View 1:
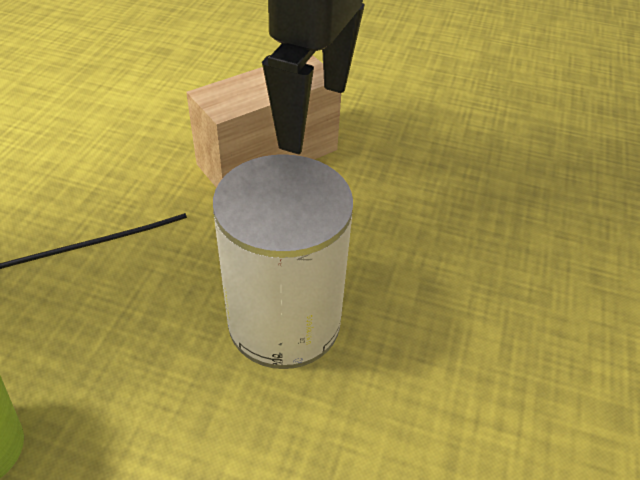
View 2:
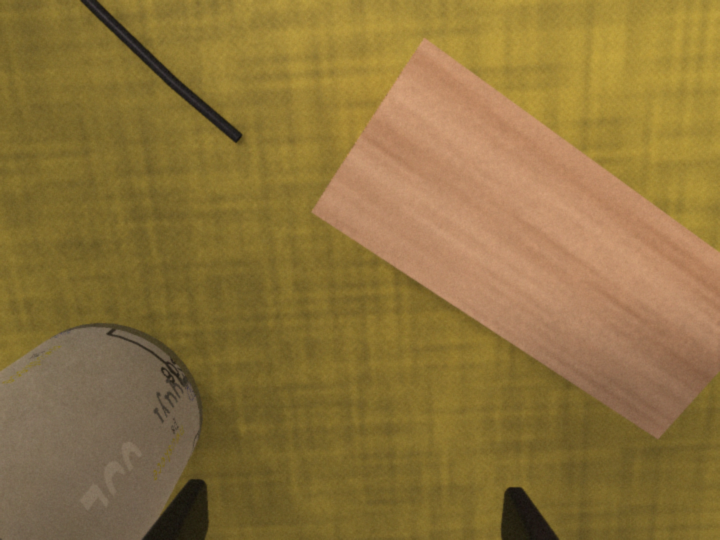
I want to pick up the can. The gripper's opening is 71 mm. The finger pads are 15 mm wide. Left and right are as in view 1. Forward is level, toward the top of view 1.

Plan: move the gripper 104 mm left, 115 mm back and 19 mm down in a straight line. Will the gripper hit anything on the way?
Yes
